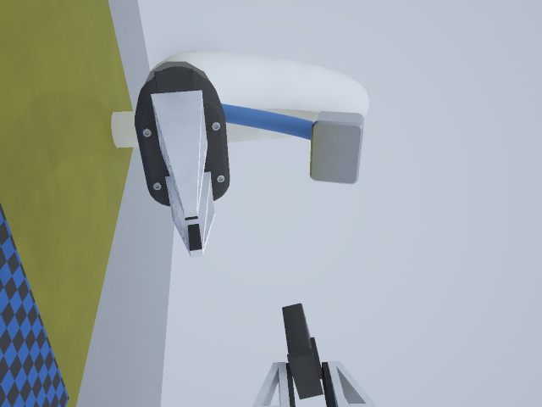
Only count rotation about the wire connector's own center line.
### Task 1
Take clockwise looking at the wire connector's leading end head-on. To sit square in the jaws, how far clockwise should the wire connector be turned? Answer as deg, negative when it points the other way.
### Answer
-13
